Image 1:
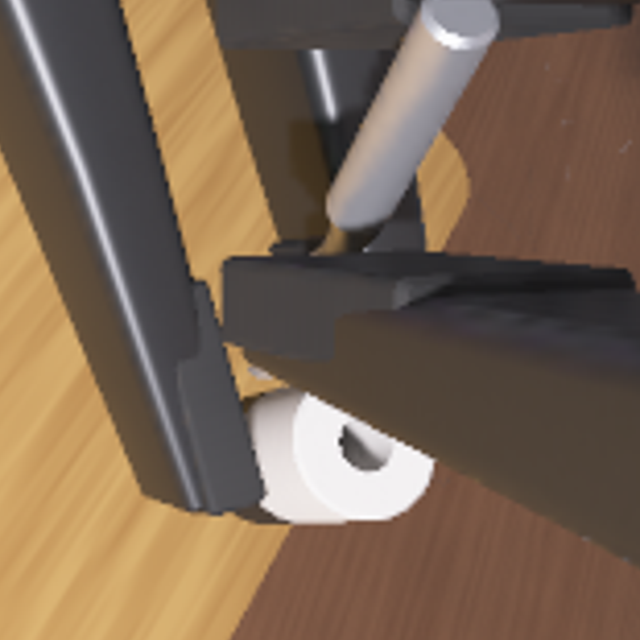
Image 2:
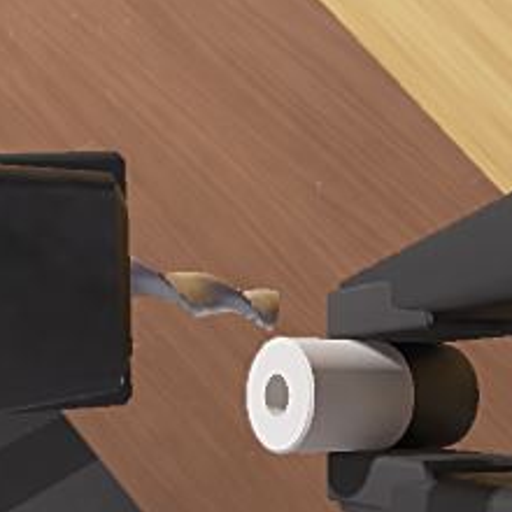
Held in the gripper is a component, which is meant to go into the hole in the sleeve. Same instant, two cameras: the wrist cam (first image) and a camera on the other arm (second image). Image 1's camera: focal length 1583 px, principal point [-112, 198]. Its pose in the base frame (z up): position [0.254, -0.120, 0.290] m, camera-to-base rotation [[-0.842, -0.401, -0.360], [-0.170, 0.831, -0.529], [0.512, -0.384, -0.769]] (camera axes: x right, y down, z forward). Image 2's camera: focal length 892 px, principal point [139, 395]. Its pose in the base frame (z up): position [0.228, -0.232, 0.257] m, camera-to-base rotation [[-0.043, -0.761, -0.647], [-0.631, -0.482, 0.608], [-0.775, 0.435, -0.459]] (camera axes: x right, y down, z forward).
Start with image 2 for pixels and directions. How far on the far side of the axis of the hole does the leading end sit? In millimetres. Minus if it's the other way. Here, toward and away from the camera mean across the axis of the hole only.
-8.1

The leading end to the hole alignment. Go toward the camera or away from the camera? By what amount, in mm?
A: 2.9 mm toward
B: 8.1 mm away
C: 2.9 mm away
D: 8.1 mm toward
B
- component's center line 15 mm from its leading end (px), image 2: [162, 287]
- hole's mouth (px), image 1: [366, 443]

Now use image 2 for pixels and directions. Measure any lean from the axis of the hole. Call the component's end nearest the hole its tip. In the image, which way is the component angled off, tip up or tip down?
Tip down

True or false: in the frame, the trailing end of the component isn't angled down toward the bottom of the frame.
True
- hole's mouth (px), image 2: [276, 395]
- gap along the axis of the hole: 6.4 mm
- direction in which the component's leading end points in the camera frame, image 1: [0.02, 0.45, 0.89]
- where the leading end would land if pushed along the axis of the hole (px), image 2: [324, 313]
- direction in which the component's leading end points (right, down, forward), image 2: [0.74, 0.08, 0.67]
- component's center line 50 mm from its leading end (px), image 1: [452, 30]

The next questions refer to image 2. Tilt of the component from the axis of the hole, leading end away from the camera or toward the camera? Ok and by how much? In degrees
away, 16.3°
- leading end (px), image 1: [272, 366]
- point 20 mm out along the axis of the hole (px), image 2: [111, 395]
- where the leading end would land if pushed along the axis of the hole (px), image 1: [244, 375]
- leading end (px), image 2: [271, 311]

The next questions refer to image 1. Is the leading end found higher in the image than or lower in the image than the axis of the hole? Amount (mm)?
higher, 7.8 mm
